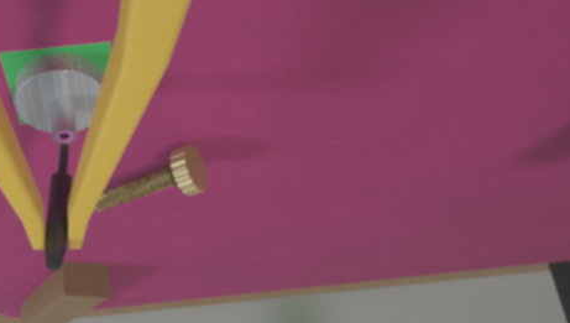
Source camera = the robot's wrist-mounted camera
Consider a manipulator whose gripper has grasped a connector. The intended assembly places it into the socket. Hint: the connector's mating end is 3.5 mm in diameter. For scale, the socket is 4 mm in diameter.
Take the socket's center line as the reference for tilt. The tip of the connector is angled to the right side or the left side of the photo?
It is angled to the right side.
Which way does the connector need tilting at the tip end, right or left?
Left
